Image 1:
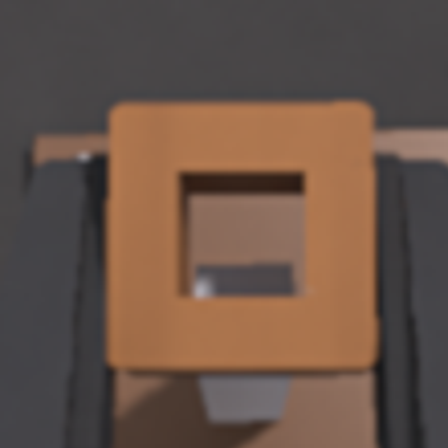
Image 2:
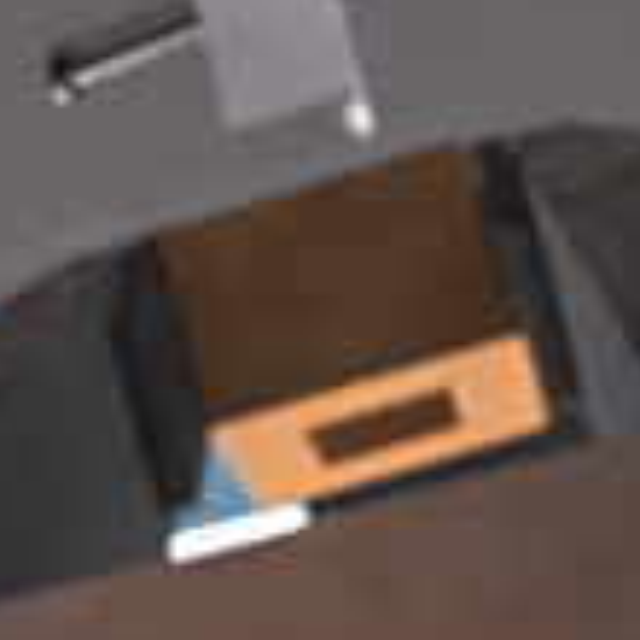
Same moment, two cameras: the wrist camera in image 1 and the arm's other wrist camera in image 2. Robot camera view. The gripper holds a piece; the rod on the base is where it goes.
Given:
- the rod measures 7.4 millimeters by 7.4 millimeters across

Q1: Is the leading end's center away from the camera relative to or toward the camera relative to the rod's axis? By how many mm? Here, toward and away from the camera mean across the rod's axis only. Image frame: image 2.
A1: Away, 4 mm
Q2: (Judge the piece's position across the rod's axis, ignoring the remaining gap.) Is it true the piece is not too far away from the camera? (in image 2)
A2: No
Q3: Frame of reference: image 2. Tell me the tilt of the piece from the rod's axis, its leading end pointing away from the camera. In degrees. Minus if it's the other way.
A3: 3
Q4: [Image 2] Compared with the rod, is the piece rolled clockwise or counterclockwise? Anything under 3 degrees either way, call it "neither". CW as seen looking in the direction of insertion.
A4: neither
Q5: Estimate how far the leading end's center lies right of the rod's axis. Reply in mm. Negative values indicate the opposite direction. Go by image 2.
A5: 0
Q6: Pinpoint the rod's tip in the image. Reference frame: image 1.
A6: (245, 313)
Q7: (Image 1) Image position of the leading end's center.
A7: (246, 253)
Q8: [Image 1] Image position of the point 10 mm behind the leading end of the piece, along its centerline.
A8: (242, 237)
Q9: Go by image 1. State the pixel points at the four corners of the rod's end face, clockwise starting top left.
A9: (194, 264), (293, 263), (296, 362), (195, 364)
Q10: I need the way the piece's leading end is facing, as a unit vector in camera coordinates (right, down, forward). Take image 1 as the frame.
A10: [0.03, 0.18, 0.98]
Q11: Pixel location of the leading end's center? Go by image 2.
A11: (330, 236)
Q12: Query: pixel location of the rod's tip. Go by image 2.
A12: (302, 132)
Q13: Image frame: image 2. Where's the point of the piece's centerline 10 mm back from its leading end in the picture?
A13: (376, 400)
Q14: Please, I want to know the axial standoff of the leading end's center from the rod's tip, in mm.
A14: 5 mm
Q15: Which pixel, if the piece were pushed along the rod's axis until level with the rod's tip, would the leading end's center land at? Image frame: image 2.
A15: (309, 153)
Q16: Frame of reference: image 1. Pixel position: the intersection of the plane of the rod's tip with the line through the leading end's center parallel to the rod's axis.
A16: (246, 264)
